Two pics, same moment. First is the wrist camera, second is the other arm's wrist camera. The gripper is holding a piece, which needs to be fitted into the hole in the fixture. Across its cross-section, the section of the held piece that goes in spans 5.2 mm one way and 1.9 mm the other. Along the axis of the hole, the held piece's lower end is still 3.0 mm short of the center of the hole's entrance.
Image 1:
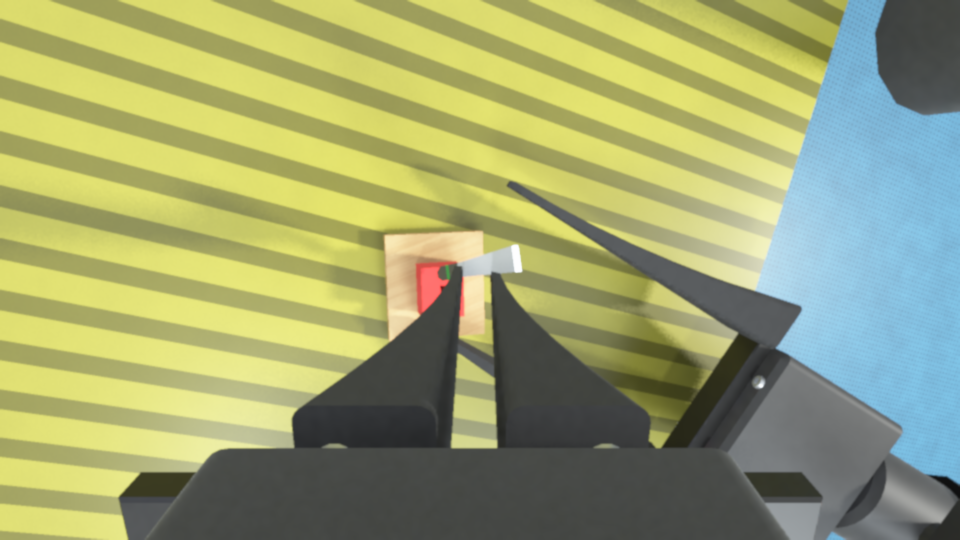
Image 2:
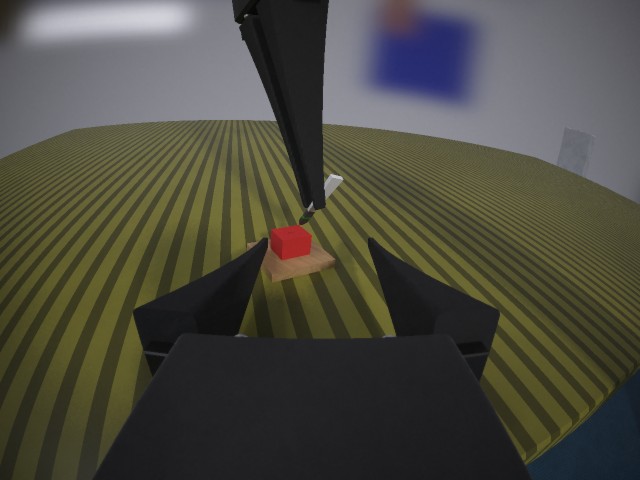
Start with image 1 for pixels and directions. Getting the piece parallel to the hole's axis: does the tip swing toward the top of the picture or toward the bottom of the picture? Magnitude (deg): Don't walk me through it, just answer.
14° up
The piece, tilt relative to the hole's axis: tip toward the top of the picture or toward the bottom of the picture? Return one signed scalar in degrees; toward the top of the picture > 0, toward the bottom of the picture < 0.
-14
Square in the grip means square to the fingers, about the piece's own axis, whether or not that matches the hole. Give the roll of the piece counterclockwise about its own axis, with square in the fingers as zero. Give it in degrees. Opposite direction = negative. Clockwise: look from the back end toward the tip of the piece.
10
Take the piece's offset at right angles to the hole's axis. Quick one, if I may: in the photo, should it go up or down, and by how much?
Down, 7.4 mm
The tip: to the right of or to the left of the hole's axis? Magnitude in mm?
2.4 mm left
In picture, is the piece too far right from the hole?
No
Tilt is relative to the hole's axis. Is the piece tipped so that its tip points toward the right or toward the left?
Its tip points toward the left.
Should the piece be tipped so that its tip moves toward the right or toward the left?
Its tip should move toward the right.
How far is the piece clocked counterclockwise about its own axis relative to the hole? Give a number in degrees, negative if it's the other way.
0
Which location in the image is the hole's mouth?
[443, 292]
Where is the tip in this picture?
[438, 274]
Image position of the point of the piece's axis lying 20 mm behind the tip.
[474, 267]
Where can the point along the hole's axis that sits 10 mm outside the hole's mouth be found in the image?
[449, 298]
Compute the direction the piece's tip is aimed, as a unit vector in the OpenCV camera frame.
[-0.66, 0.13, 0.74]
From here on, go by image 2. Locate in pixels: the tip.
[300, 224]
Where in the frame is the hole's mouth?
[291, 232]
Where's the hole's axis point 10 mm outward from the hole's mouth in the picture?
[292, 216]
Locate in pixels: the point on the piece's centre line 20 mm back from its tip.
[317, 201]
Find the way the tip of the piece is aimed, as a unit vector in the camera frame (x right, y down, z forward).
[-0.52, 0.61, 0.59]
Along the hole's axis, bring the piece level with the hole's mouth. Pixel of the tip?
[300, 228]
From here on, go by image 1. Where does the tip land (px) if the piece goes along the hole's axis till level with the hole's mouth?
[436, 273]
